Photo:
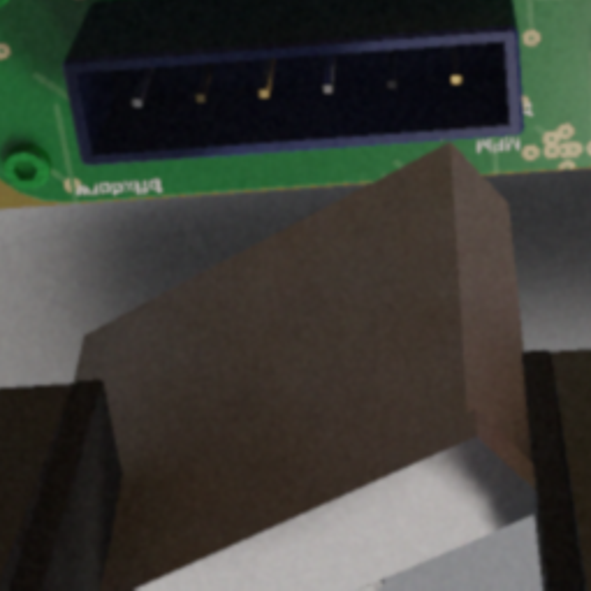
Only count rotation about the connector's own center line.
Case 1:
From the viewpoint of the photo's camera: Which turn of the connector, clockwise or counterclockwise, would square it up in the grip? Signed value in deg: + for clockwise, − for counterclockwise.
30
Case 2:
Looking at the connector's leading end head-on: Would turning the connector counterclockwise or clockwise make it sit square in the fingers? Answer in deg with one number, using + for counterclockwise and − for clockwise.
30
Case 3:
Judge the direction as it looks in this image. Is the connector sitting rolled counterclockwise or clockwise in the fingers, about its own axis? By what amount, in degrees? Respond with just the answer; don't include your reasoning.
counterclockwise, 30°
